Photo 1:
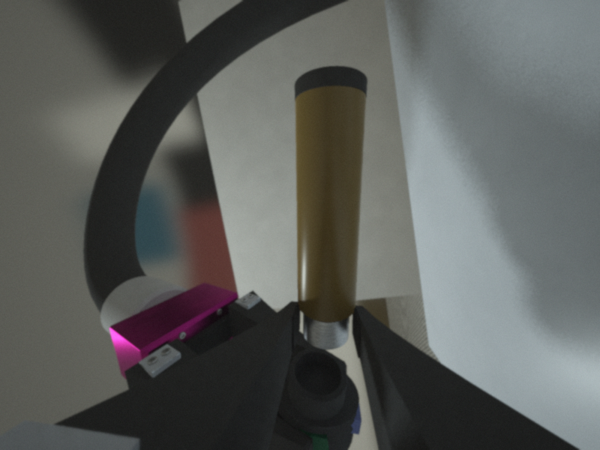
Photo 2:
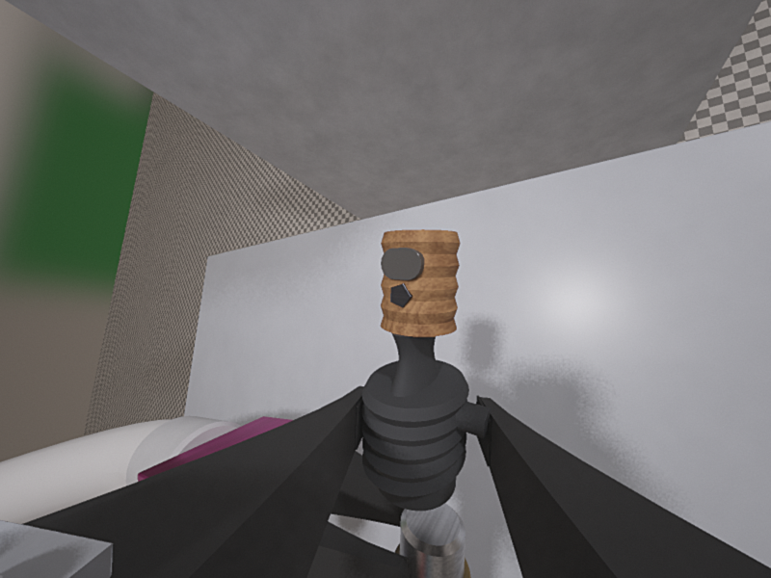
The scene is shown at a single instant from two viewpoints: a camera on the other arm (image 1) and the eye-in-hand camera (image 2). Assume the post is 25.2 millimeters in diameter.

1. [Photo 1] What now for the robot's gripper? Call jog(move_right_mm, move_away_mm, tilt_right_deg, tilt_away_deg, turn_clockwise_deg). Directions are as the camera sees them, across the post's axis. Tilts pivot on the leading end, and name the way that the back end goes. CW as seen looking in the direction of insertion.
jog(3.9, 6.6, 5, -2, 0)
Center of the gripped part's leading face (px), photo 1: (318, 371)
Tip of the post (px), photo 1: (325, 334)
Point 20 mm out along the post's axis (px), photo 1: (325, 364)
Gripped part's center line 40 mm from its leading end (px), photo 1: (312, 424)
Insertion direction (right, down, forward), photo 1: [-0.01, -0.98, -0.21]
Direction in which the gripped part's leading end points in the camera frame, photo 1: [0.07, -0.97, -0.24]
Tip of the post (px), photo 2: (432, 519)
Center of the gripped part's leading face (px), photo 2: (414, 474)
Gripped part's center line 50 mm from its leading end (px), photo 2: (417, 352)
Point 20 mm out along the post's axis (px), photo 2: (434, 470)
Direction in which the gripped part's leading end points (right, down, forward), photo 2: [-0.01, 0.99, 0.12]
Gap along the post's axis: 18 mm
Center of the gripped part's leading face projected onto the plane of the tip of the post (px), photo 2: (413, 517)
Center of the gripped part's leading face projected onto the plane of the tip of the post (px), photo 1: (318, 343)
